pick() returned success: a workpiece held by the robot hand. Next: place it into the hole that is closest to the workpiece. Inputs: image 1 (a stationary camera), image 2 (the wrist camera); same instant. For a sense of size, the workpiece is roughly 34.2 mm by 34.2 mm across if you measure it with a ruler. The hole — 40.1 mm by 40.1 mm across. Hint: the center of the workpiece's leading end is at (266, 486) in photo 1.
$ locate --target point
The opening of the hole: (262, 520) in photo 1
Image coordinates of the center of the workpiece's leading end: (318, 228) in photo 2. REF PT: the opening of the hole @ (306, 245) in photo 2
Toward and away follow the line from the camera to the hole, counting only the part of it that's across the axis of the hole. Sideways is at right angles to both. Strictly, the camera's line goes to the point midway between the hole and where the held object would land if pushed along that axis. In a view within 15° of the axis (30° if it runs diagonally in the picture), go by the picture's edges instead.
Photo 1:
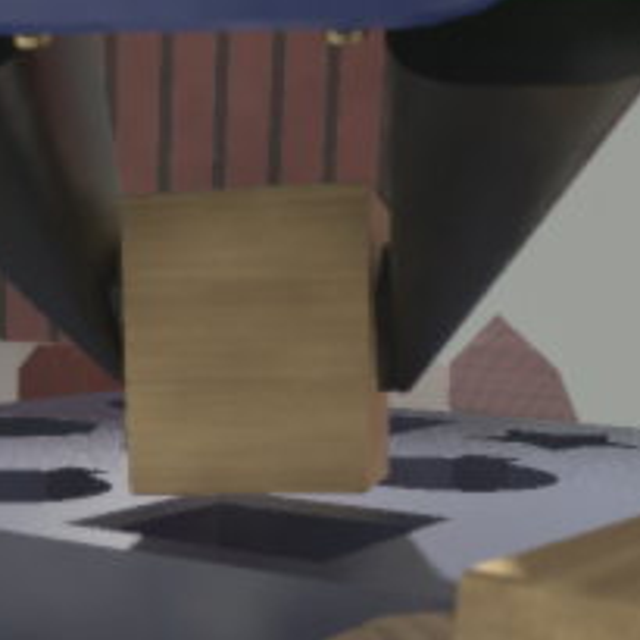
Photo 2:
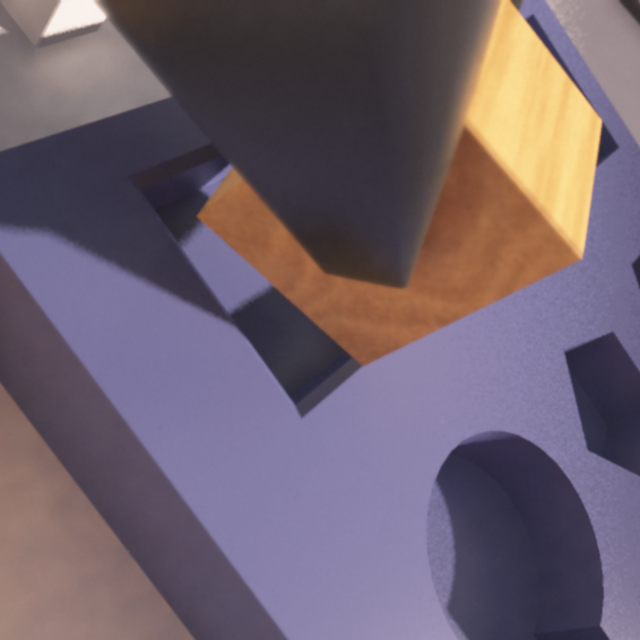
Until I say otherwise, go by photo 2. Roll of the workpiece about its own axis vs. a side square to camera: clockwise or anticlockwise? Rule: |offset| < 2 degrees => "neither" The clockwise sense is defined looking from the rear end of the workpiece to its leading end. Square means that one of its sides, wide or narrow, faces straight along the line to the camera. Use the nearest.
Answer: Anticlockwise
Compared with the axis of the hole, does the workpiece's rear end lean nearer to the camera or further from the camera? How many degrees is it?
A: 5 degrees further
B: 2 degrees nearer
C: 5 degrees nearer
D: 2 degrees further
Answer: A
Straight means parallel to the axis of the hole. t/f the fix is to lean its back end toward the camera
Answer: true
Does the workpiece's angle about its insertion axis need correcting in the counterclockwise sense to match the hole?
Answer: No.
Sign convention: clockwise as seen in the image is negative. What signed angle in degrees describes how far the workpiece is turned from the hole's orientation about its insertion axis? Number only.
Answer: 21
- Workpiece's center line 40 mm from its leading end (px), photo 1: (262, 213)
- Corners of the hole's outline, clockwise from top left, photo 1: (78, 523), (219, 490), (436, 518), (315, 559)
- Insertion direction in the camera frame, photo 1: [-0.02, 0.97, 0.24]
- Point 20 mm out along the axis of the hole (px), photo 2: (378, 188)
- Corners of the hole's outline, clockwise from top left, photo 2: (145, 183), (309, 115), (431, 293), (301, 401)
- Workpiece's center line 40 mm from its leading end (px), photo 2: (511, 97)
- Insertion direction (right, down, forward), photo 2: [-0.64, 0.36, 0.68]
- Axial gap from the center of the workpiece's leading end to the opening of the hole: 5.5 mm
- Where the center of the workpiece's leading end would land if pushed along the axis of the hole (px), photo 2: (300, 243)
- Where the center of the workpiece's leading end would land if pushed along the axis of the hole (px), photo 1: (264, 522)
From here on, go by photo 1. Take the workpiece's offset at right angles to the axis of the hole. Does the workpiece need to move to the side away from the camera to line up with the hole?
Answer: Yes
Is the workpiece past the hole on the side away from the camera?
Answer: No
